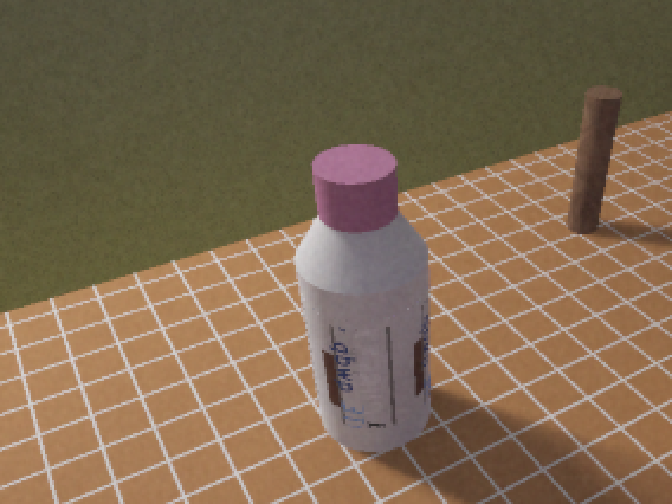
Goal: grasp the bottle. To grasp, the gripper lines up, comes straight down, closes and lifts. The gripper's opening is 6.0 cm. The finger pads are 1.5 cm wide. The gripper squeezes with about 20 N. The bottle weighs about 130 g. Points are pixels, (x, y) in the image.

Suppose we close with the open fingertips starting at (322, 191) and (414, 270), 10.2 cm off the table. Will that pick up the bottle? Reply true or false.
true
